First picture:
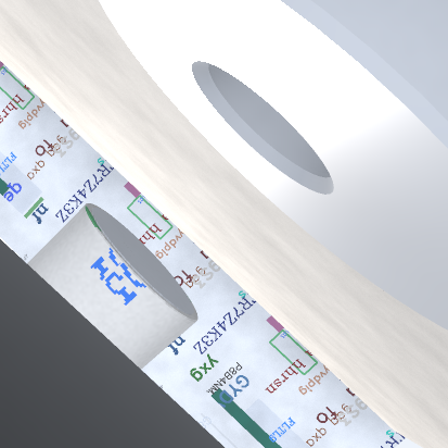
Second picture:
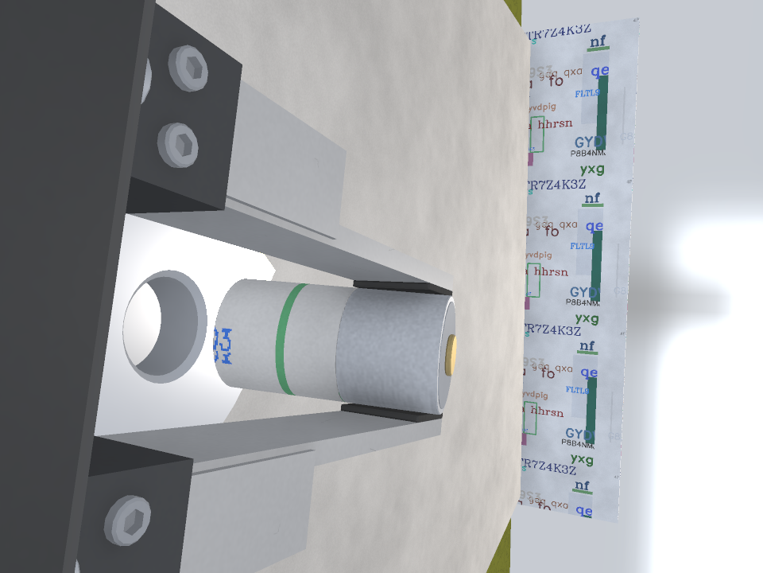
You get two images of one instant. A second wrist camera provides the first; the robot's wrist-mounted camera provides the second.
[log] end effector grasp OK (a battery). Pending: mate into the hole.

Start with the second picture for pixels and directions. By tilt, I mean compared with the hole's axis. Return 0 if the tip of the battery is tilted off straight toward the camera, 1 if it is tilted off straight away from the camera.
0

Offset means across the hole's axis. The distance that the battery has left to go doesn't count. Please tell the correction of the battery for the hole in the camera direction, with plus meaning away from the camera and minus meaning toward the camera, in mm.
+4.9 mm
